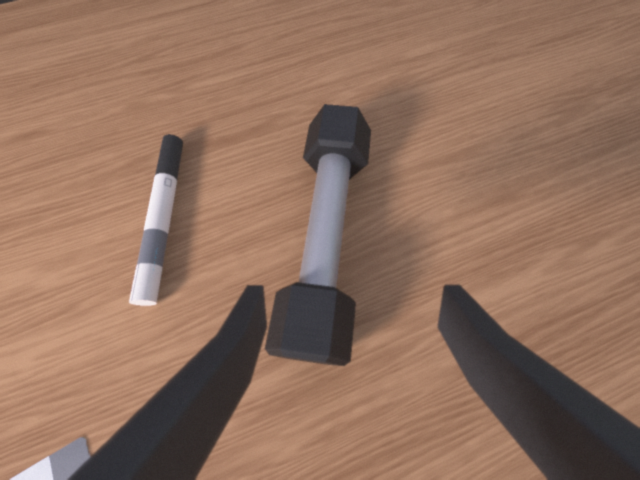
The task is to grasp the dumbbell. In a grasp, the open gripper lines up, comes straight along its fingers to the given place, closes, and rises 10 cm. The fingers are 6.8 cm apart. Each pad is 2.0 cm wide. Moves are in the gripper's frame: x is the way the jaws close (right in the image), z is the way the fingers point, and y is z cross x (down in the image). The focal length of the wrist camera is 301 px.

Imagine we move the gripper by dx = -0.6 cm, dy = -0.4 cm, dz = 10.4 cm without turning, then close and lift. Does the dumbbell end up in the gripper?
Yes

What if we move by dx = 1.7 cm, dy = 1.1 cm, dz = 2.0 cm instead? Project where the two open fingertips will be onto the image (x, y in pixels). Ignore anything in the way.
(310, 302) and (457, 302)

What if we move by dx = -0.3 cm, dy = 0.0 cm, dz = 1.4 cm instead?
(265, 289) and (422, 289)

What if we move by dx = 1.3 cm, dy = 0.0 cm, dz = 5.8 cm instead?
(307, 249) and (427, 249)

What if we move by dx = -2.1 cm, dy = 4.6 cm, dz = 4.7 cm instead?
(251, 329) and (366, 329)
